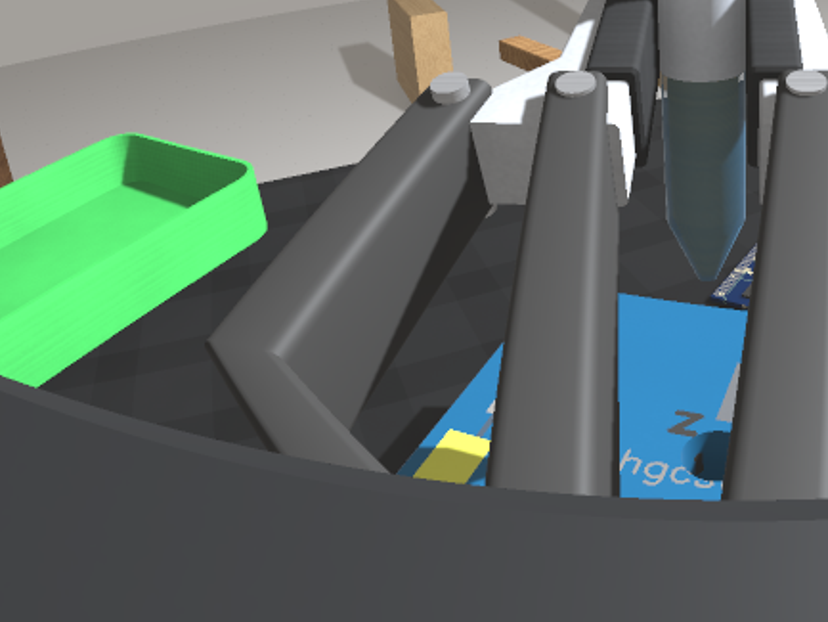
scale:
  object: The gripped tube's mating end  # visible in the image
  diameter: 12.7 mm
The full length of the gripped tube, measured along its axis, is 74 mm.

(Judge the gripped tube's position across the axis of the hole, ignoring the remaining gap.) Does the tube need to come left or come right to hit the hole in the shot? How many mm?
Right, 1.2 mm
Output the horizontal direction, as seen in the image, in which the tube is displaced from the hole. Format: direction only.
left
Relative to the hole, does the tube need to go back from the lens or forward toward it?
Forward toward the lens, 2.9 mm.
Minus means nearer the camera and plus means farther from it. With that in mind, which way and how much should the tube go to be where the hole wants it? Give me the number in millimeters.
-2.9 mm
